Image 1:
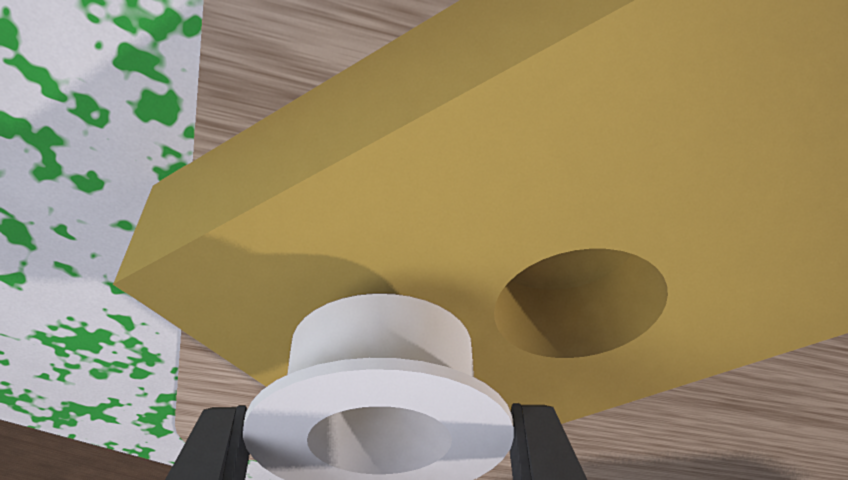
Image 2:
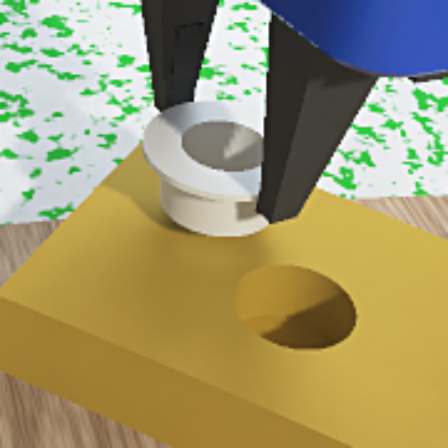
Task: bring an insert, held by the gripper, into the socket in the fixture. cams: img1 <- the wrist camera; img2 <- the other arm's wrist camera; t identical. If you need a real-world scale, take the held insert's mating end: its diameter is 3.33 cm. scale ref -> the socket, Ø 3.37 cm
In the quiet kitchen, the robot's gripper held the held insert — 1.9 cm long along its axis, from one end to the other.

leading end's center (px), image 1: (382, 350)
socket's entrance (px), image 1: (579, 308)
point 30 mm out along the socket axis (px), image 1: (613, 450)
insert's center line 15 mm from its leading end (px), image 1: (380, 423)
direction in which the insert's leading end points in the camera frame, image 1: [-0.02, -0.73, 0.69]
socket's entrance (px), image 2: (295, 305)
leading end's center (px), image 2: (218, 199)
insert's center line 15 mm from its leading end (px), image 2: (224, 156)
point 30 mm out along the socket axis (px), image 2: (317, 217)
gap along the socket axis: 8.6 mm
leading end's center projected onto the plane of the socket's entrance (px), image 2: (214, 223)
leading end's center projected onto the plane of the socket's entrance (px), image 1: (383, 313)

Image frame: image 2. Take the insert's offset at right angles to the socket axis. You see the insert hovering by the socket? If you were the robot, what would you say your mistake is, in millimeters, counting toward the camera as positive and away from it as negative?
-28.0 mm

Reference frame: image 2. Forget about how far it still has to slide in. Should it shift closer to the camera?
Yes

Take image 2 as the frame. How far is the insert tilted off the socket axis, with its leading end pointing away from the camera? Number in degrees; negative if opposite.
1.0

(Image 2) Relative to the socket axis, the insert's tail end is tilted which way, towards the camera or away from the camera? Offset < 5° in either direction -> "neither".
neither

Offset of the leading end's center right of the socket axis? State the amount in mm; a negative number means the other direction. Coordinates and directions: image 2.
-26.5

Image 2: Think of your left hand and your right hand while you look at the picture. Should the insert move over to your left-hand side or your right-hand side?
It should move over to the right-hand side.

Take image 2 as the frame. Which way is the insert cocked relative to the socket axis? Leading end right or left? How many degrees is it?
right, 1.0°
